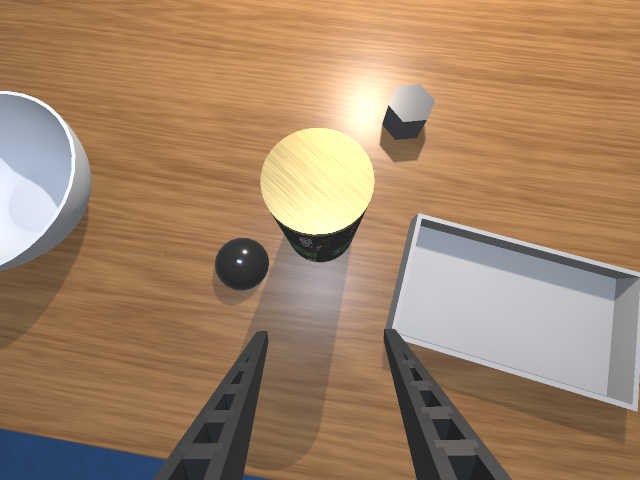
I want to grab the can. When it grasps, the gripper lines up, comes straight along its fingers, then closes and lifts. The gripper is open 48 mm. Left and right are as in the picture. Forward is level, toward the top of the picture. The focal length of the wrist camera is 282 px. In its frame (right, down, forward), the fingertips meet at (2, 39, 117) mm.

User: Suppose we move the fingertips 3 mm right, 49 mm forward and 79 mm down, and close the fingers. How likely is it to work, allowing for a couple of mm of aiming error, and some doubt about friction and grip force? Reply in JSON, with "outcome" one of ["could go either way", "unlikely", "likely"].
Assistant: {"outcome": "unlikely"}
